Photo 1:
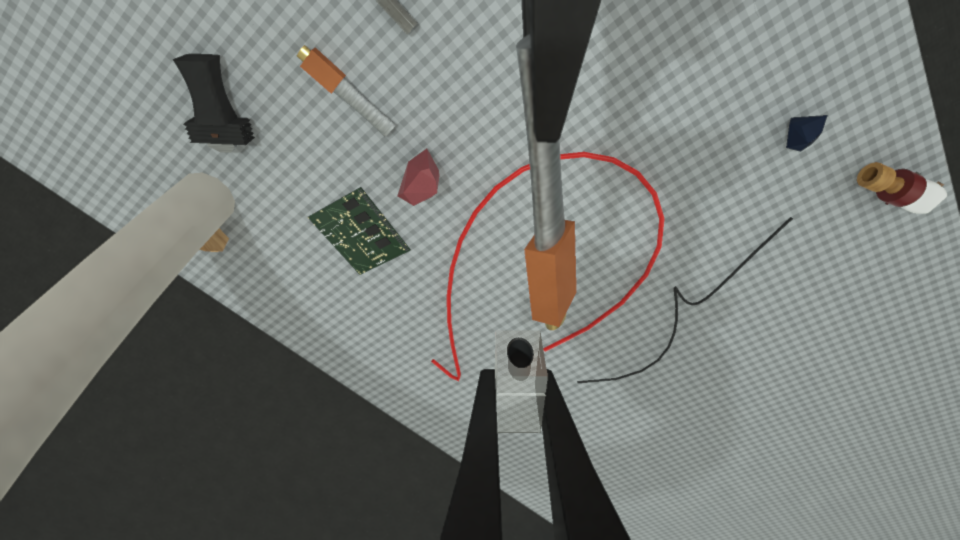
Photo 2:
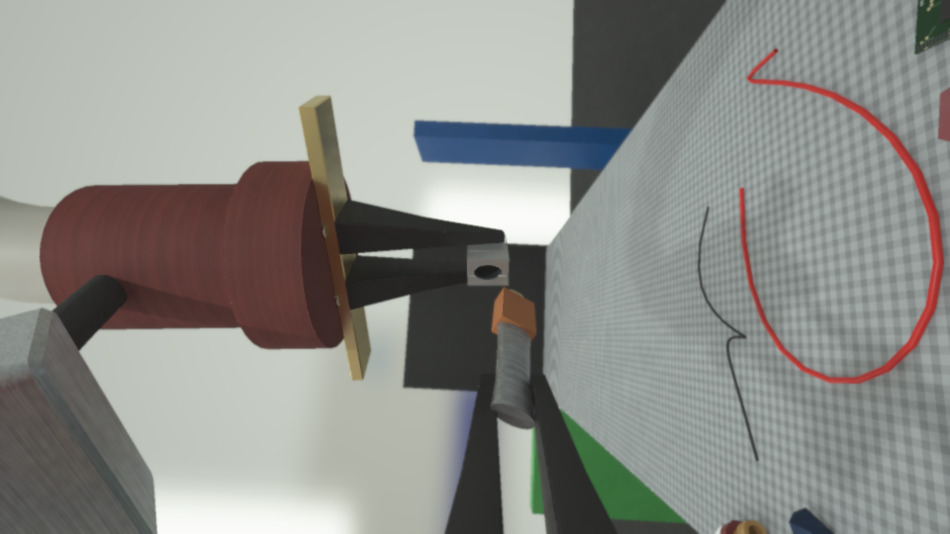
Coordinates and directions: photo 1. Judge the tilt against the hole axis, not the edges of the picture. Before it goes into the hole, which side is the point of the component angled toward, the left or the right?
It's angled toward the right.
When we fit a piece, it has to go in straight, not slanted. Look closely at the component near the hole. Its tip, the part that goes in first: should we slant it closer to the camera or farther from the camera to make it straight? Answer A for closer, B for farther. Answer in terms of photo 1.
A
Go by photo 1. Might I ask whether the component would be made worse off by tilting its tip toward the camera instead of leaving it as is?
No
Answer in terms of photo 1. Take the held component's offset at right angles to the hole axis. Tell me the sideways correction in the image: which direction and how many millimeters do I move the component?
Left, 8.8 mm
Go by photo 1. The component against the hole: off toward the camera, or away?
away
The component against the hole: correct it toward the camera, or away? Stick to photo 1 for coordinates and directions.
toward the camera
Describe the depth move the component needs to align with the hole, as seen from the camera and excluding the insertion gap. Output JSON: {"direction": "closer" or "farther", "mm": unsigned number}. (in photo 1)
{"direction": "closer", "mm": 13.1}
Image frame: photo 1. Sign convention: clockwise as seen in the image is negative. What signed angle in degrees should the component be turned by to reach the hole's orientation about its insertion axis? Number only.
28
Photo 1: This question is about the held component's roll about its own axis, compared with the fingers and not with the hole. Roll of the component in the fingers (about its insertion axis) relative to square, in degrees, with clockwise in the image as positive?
29°
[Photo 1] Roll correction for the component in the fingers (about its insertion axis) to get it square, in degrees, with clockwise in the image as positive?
-29°
